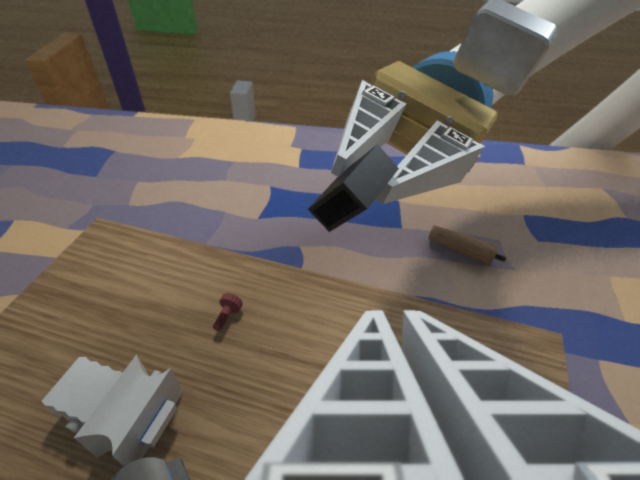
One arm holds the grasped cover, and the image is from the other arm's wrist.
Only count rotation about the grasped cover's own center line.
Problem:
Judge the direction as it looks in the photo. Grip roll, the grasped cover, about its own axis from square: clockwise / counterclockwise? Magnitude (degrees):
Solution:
clockwise, 24°
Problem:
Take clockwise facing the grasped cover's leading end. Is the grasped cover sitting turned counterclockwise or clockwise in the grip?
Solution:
clockwise
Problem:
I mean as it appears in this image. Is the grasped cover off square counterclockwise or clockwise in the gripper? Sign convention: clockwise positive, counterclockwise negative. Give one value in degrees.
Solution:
+24
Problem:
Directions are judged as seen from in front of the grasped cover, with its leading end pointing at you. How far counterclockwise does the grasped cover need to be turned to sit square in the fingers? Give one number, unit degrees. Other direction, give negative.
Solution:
+24
